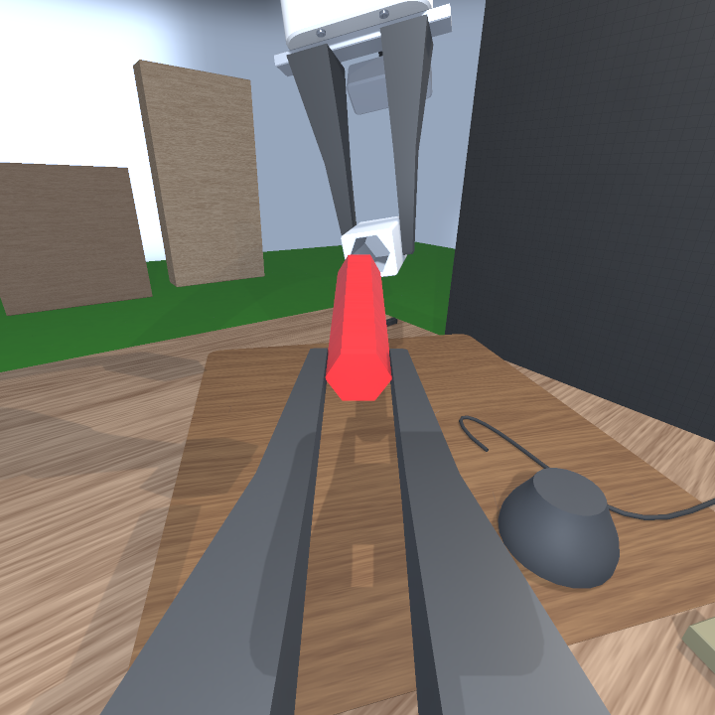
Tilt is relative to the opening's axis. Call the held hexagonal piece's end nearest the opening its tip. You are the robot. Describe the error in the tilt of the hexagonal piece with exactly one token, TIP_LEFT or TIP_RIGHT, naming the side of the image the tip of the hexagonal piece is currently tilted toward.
TIP_LEFT

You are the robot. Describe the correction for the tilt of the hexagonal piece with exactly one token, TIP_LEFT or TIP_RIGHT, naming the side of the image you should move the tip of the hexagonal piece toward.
TIP_RIGHT

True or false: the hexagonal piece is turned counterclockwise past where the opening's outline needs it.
False

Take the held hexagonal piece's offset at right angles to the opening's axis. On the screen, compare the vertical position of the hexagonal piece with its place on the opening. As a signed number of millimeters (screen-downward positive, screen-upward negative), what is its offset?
+5.1 mm

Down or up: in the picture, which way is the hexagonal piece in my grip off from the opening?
down

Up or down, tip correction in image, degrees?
Down 5.3°

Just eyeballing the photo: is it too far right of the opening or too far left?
It's too far left.

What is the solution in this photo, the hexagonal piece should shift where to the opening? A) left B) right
B
